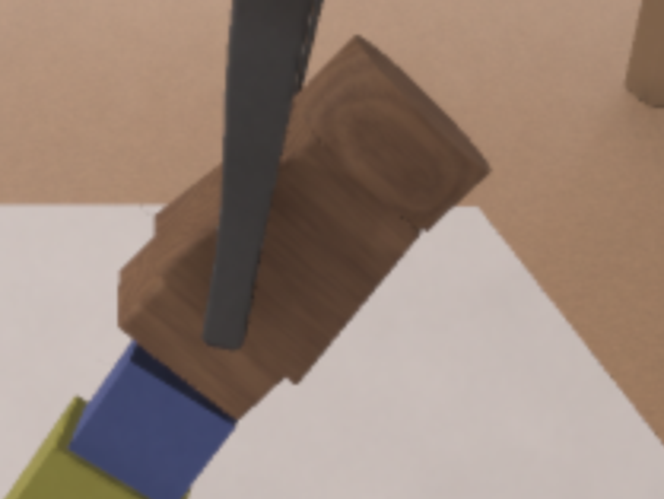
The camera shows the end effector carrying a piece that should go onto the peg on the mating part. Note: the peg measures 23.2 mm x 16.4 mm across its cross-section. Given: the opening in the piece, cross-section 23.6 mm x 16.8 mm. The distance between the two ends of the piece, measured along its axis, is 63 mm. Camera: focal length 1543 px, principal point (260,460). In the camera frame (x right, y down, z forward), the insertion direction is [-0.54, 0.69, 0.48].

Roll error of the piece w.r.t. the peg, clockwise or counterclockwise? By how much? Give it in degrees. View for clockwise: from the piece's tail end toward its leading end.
counterclockwise, 8.9 degrees
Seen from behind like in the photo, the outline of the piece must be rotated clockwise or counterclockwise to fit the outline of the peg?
clockwise
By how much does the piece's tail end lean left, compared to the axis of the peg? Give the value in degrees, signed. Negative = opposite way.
-9.3
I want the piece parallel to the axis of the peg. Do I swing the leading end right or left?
right
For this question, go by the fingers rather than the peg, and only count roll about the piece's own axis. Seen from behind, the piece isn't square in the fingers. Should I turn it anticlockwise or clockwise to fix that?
clockwise
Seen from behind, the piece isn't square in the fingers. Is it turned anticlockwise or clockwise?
anticlockwise
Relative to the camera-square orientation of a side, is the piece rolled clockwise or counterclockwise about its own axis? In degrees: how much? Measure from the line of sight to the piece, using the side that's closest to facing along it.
counterclockwise, 20.6 degrees
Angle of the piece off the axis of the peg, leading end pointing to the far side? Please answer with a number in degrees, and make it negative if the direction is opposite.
-6.8
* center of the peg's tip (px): (189,373)
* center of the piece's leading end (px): (178,345)
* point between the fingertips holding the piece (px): (236,298)
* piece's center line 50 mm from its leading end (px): (371,155)
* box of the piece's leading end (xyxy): [115, 268, 240, 424]
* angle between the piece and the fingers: 34.0 degrees
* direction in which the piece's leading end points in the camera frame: [-0.69, 0.63, 0.36]
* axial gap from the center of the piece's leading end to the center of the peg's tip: 4 mm
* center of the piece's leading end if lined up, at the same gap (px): (200,358)
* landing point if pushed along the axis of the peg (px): (167,360)
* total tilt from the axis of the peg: 11.5 degrees
